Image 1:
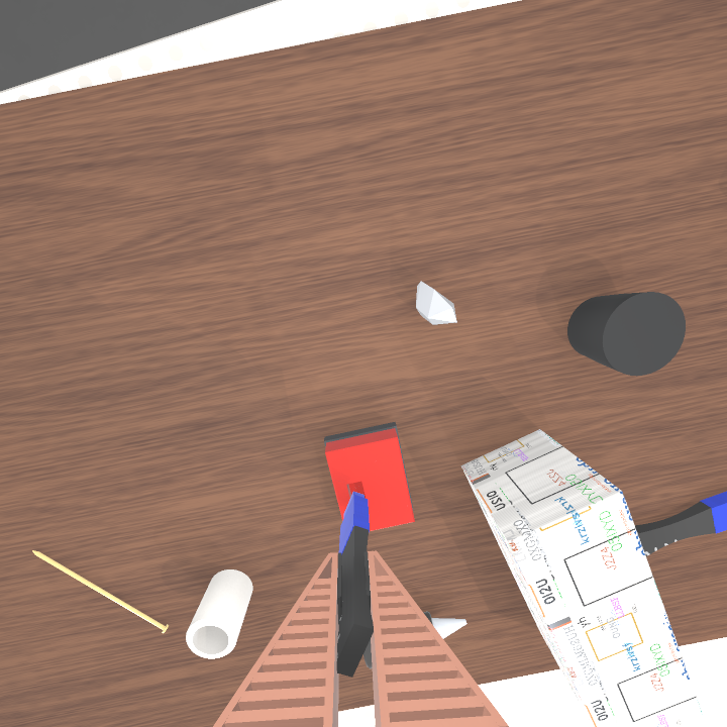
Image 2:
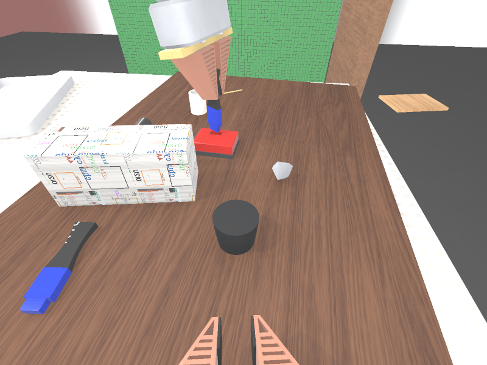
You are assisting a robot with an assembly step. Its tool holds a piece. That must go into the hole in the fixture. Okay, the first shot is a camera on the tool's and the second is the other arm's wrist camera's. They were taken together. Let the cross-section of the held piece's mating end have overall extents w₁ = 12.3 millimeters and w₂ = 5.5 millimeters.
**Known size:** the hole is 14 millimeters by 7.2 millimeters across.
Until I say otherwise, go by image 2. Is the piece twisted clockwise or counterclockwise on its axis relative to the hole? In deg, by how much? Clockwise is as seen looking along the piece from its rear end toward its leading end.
clockwise, 33 degrees
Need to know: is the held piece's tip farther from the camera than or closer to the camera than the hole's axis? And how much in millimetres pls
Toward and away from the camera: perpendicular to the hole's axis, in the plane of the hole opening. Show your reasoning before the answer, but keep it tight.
Image 2: leading end at (215, 129), hole at (215, 133)
Image 1: leading end at (354, 502), hole at (357, 495)
Let g be the gap along the axis, d the offset away from image 2's camera, and s the offset to the right in image 2
s ≈ -0.7 mm
In image 2 it looks 3.7 mm out along the axis: 0.86 g + 0.5 d = 3.7
In image 1 it looks -1.6 mm across the axis (right is positive): -0.88 d - 0.47 s = -1.6
Solving: g = 3.0 mm, d = 2.2 mm
So: farther, 2.2 mm
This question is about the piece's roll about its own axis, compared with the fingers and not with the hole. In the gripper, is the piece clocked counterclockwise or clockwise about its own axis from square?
clockwise
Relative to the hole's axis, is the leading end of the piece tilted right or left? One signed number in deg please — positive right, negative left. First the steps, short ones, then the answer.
Leading end at (215, 129)
30 mm back along its center line: (214, 105)
If it were straight, that would be at (213, 105)
The difference has a component of 0.8 px right
At about 0.92 px/mm, that's 0.8 / 0.92 = 0.9 mm
Its rear end leans asin(0.9 / 30) = 2° that way, so its leading end points left
So: -2
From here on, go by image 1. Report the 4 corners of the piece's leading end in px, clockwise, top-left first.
(353, 491), (363, 494), (355, 514), (345, 511)
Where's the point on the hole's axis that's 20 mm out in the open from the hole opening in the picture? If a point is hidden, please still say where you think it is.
(358, 523)
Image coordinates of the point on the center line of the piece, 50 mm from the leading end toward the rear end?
(353, 593)
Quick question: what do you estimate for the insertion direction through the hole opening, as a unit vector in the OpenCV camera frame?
[-0.04, -0.22, 0.98]
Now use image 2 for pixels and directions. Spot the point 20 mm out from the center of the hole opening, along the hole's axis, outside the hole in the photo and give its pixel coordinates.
(214, 117)
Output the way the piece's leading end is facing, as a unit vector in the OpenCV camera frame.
[-0.04, 0.75, 0.66]
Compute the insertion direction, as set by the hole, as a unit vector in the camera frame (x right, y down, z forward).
[-0.01, 0.75, 0.66]
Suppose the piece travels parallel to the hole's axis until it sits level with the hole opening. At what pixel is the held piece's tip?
(215, 132)
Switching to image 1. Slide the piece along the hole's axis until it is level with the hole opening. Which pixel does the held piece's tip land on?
(354, 499)
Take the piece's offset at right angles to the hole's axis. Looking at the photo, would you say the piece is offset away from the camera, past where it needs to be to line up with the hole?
Yes
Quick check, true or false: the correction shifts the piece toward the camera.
True
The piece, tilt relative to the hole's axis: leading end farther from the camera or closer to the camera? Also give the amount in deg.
farther, 1 degree
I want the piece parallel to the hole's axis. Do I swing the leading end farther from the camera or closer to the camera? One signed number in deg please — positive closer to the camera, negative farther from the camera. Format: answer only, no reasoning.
1
